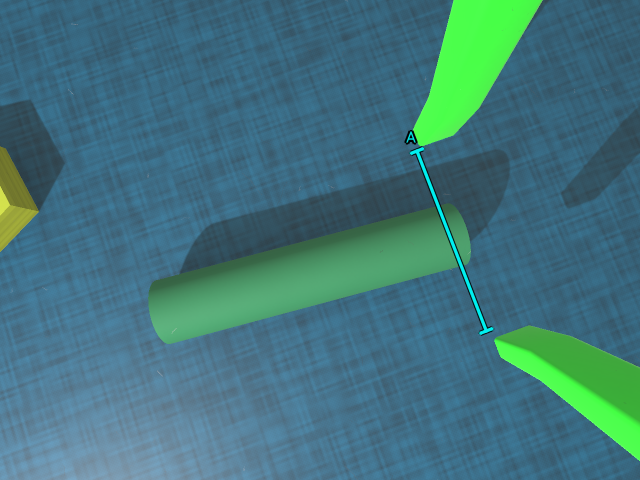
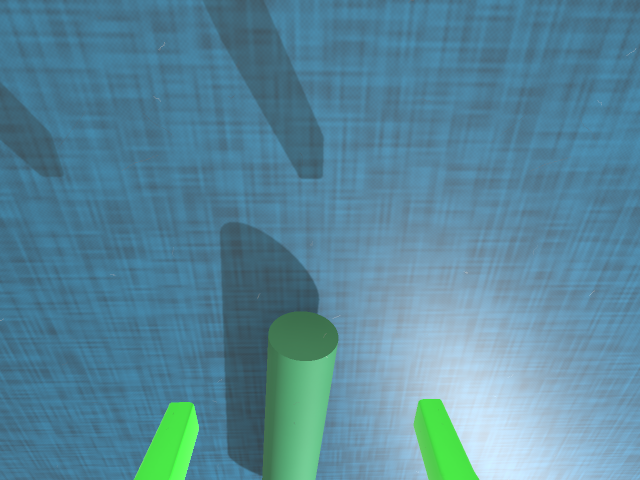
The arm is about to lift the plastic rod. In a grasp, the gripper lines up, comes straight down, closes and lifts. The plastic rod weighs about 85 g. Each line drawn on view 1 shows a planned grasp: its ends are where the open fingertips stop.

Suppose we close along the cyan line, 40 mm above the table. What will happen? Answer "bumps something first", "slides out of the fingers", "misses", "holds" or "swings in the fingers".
misses

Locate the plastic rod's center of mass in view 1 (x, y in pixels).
(311, 272)
